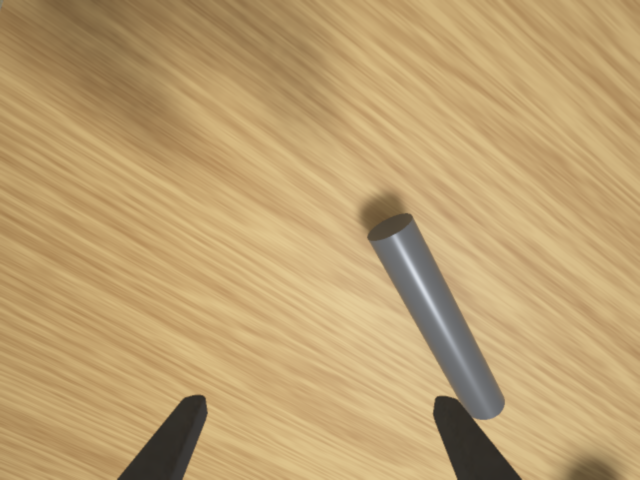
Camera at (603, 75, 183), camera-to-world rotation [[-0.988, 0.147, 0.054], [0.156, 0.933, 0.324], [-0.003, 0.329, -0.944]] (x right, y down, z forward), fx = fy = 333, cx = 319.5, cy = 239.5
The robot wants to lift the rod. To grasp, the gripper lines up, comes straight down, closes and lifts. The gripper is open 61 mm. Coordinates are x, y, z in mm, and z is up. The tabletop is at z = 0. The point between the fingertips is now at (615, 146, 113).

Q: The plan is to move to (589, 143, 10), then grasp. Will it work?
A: No

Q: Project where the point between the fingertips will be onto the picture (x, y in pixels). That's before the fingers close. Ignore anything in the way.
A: (365, 246)

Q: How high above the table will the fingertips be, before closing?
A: 10 mm
